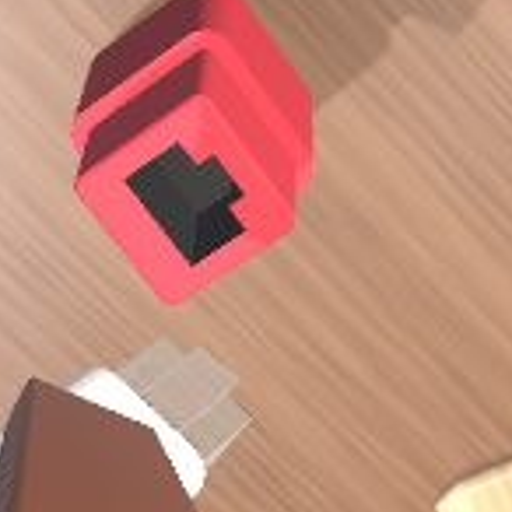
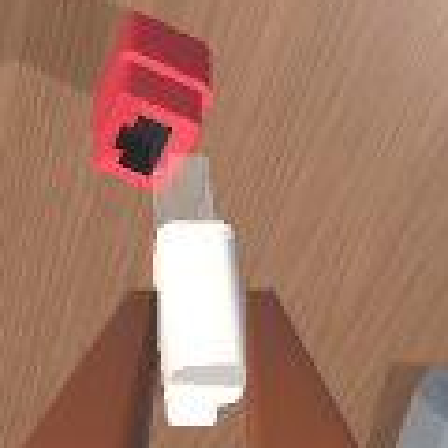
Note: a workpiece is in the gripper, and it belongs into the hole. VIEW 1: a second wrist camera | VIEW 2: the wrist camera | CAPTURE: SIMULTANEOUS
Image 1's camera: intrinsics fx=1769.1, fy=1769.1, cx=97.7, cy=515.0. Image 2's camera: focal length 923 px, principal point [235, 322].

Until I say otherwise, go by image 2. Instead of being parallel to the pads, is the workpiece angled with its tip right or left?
left
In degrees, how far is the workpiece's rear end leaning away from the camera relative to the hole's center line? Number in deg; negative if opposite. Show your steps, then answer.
Tip at [183, 175]
30 mm back along its center line: [199, 322]
If it were straight, that would be at [179, 273]
The difference has a component of 56.2 px away from the camera
At about 5.1 px/mm, that's 56.2 / 5.1 = 11.0 mm
Its rear end leans asin(11.0 / 30) = 22° that way, so its tip points toward the camera
=> 22
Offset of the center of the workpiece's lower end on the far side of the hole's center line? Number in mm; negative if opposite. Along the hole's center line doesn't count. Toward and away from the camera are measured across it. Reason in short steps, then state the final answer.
Image 2: tip at [183, 175], hole at [144, 146]
Image 1: tip at [191, 398], hole at [185, 205]
Let g be the gap along the axis, d the offset away from image 2's camera, and s the offset to the right in image 2
s ≈ 7.8 mm
In image 2 it looks 4.1 mm out along the axis: 0.47 g + 0.88 d - 0.04 s = 4.1
In image 1 it looks 18.4 mm out along the axis: 0.38 g - 0.42 d + 0.82 s = 18.4
Solving: g = 23.3 mm, d = -7.5 mm
=> -7.5
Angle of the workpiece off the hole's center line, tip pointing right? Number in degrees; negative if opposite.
-8
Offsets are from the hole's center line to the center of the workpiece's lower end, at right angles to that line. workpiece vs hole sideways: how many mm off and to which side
7.8 mm, right
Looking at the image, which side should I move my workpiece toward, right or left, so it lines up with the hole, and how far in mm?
Left, 7.8 mm
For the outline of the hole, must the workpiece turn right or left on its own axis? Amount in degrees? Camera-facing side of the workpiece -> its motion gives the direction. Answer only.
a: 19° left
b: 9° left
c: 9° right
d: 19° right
d
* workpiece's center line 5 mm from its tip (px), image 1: [168, 416]
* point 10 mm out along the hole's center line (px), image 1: [180, 242]
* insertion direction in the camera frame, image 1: [0.09, -0.53, 0.84]
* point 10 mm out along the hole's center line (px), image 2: [142, 171]
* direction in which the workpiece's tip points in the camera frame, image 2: [-0.11, -0.87, 0.48]
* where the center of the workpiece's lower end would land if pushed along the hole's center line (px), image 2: [186, 116]
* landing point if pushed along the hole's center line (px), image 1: [201, 297]
